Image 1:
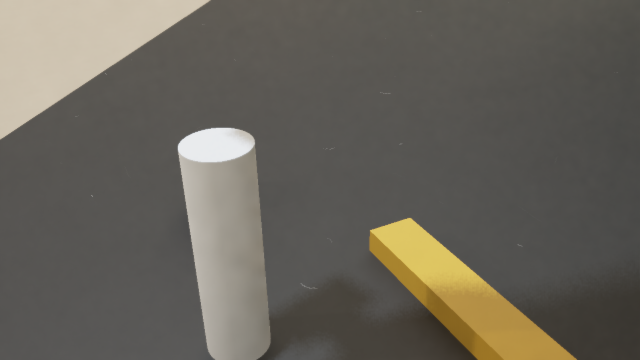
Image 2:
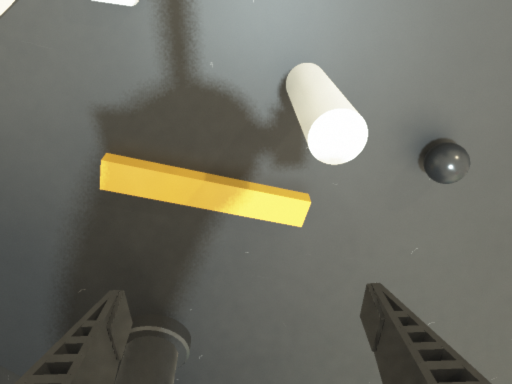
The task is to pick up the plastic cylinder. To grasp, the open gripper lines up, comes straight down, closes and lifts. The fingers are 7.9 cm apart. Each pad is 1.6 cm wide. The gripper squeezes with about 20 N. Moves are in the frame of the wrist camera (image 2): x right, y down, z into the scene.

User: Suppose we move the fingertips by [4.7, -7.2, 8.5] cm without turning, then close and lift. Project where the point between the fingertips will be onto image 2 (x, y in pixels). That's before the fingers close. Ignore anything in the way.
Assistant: [332, 132]

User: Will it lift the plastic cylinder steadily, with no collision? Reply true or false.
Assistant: true
